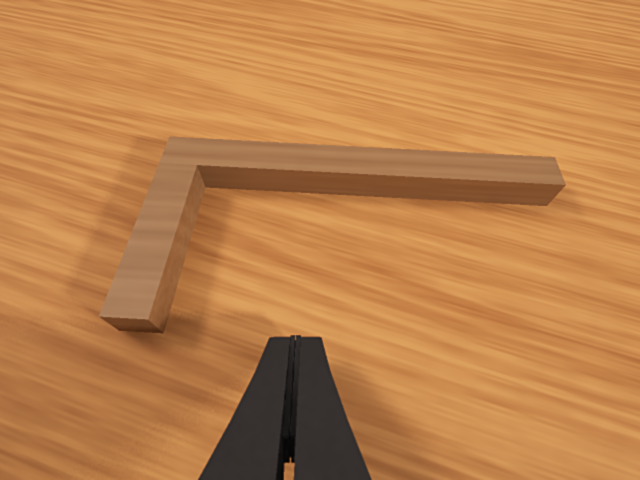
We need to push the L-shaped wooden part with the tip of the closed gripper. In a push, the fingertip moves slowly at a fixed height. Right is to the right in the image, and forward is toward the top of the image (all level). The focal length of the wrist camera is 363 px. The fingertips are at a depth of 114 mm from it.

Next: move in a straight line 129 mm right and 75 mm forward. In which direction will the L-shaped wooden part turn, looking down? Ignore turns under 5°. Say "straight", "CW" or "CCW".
straight

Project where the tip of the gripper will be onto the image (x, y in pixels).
[601, 172]
